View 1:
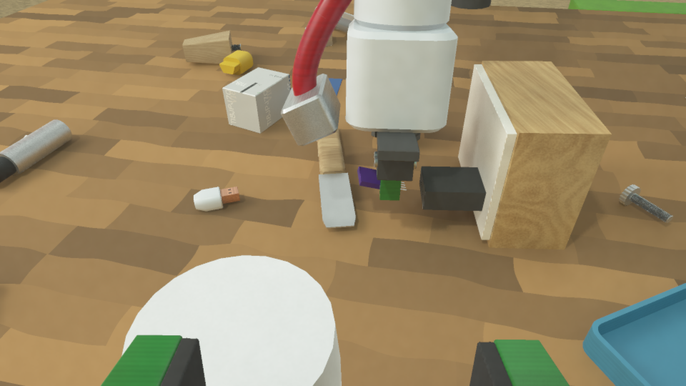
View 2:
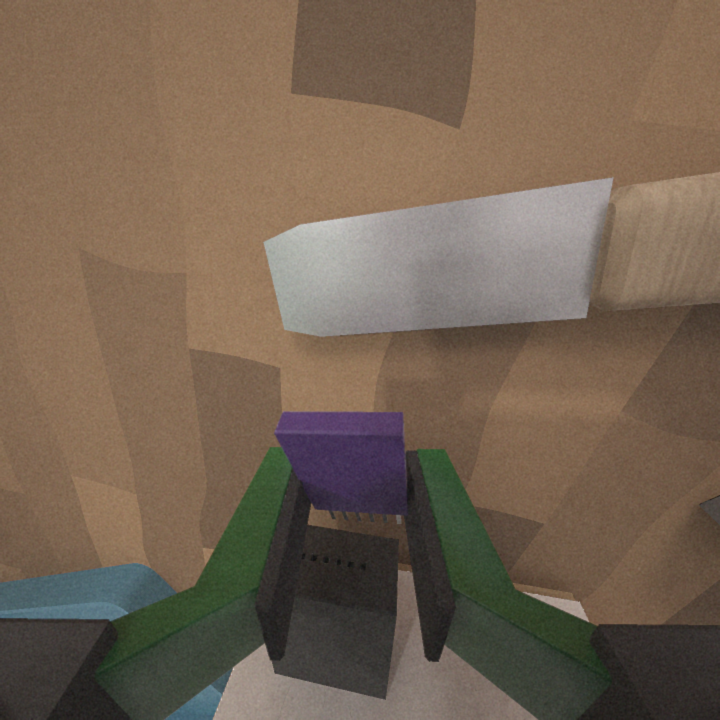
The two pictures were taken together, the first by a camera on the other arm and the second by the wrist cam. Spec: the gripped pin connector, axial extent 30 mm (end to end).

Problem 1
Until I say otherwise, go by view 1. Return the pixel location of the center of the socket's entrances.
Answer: [421, 187]

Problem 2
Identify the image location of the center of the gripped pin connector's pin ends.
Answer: [404, 184]

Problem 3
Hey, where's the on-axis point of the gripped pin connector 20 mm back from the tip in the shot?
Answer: [374, 178]

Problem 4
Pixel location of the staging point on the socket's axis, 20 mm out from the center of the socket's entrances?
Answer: [389, 186]

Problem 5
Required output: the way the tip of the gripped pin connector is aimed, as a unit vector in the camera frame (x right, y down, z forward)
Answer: [0.96, 0.17, 0.21]

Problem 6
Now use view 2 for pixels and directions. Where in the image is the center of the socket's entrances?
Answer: [332, 560]

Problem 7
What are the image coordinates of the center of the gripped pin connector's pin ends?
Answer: [366, 519]

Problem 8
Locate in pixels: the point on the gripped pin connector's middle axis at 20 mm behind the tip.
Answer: [350, 465]

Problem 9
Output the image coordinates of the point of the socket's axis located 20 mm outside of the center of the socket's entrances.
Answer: [329, 490]

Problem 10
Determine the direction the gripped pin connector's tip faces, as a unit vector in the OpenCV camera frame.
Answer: [0.13, 0.77, 0.63]

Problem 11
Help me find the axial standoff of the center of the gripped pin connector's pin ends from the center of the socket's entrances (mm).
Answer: 10

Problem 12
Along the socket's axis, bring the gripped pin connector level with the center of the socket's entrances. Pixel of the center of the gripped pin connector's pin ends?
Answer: [365, 552]

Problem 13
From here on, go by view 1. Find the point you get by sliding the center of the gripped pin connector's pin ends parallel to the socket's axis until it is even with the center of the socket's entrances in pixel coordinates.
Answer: [420, 184]

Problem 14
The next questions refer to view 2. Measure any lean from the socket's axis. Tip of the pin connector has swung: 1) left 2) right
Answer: 2

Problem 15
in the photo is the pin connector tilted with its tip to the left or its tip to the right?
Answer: right

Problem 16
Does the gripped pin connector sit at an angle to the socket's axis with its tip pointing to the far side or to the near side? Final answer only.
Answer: Far side

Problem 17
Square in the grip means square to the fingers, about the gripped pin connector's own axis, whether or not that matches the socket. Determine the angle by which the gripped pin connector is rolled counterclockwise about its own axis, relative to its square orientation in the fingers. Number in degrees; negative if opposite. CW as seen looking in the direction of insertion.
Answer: -6.2

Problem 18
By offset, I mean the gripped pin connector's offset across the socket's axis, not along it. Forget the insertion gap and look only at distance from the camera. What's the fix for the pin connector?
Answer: Move it toward the camera.

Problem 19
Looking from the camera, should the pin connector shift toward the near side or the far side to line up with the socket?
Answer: Near side

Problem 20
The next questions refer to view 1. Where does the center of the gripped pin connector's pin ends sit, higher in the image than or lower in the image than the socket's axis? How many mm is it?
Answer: 2 mm higher

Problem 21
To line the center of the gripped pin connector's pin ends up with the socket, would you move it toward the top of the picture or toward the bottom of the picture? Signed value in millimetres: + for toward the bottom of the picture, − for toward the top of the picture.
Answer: +2
